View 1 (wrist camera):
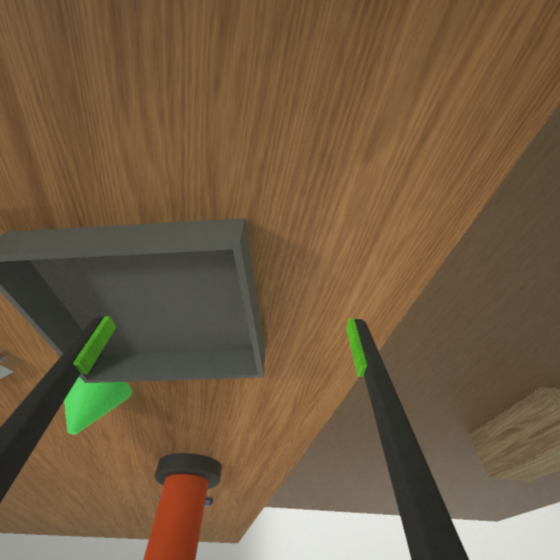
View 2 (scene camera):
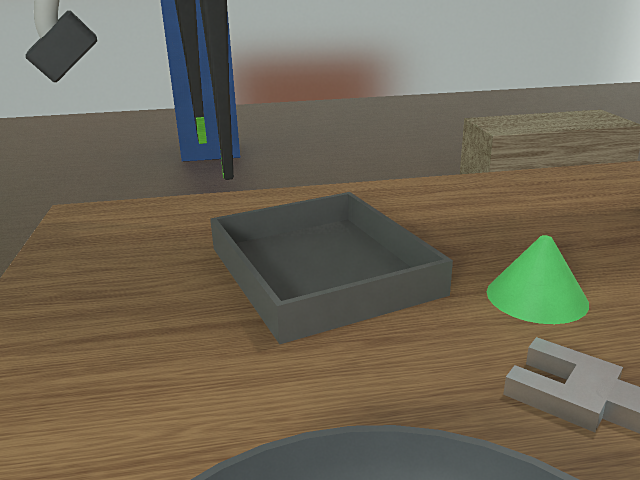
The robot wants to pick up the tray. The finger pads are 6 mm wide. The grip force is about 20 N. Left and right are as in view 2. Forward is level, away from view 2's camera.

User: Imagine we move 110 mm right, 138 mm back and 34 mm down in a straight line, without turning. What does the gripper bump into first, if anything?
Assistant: Nothing
